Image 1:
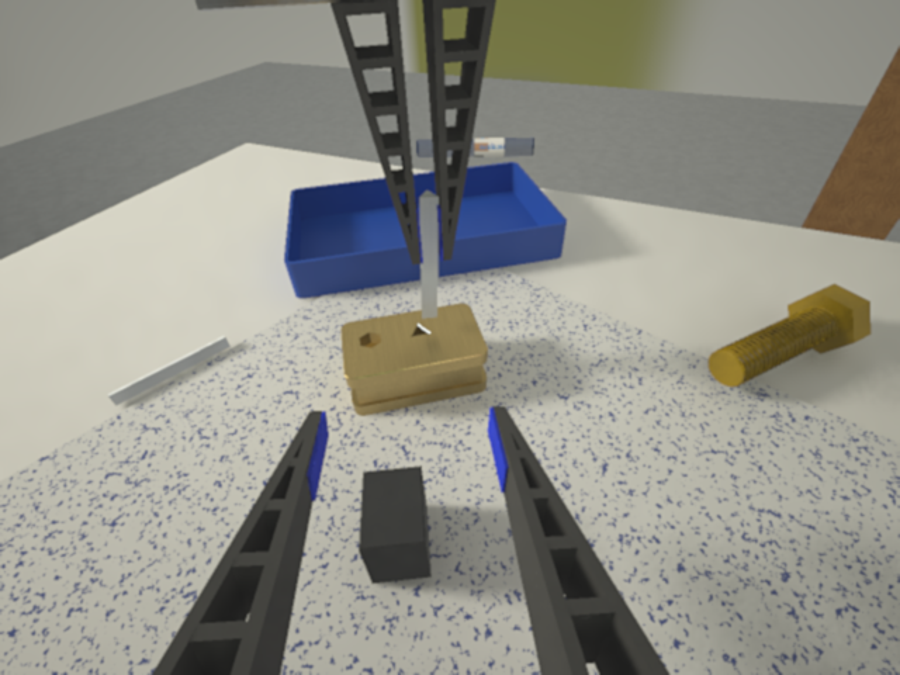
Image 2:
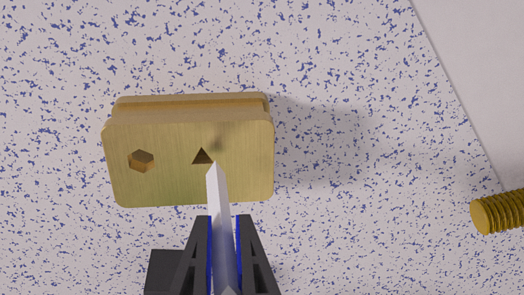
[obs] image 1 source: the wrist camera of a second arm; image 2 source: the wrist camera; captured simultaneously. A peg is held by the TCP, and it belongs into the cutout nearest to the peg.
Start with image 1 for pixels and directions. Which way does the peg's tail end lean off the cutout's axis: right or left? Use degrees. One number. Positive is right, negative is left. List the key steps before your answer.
Leading end at (428, 315)
50 mm back along its center line: (428, 223)
If it were straight, that would be at (420, 224)
The difference has a component of 7.6 px right
At about 2.35 px/mm, that's 7.6 / 2.35 = 3.2 mm
Its tail end leans asin(3.2 / 50) = 4° that way, so its leading end points left
So: 4

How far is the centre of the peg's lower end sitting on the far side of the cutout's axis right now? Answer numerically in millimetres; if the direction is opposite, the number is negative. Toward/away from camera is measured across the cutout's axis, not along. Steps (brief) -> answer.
Image 1: leading end at (428, 315), cutout at (419, 331)
Image 2: leading end at (215, 169), cutout at (202, 158)
Let g be the gap along the axis, d the offset away from image 1's camera, and s the offset to the right in image 1
s ≈ 5.5 mm
In image 1 it looks 7.6 mm out along the axis: 0.75 g + 0.66 d - 0.01 s = 7.6
In image 2 it looks 4.2 mm out along the axis: 0.54 g - 0.84 d - 0.01 s = 4.2
Solving: g = 9.4 mm, d = 1.0 mm
So: 1.0
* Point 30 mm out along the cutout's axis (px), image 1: (414, 283)
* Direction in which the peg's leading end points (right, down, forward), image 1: [-0.03, 0.75, 0.67]
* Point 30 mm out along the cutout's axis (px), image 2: (199, 203)
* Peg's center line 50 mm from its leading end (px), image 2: (224, 262)
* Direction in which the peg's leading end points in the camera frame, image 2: [-0.15, -0.51, 0.85]
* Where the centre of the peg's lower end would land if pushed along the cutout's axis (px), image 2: (215, 157)
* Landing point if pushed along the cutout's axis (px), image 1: (430, 329)

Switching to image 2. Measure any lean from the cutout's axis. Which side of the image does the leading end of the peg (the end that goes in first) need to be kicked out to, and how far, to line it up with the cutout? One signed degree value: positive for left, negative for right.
-4°

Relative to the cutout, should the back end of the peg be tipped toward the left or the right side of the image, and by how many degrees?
Toward the left side, 4 degrees
